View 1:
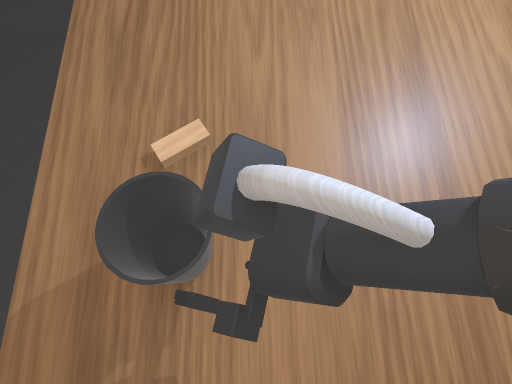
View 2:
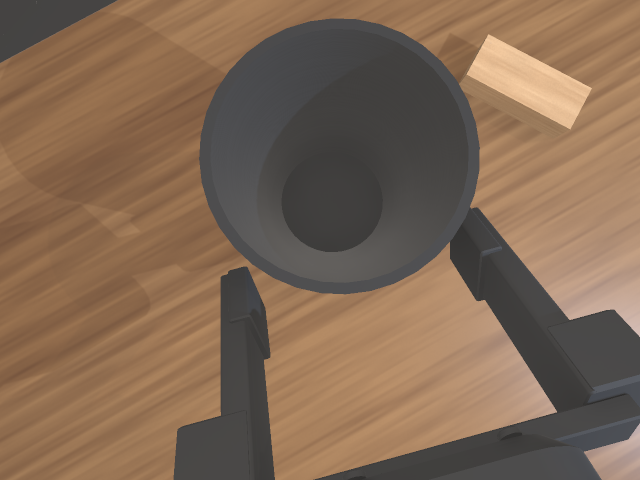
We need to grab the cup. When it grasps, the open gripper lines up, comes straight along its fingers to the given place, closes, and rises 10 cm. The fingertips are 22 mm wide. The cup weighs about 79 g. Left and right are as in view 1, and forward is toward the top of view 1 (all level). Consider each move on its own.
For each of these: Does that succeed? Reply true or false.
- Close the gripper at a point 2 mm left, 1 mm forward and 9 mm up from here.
false
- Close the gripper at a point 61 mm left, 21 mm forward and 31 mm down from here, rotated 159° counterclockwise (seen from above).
false
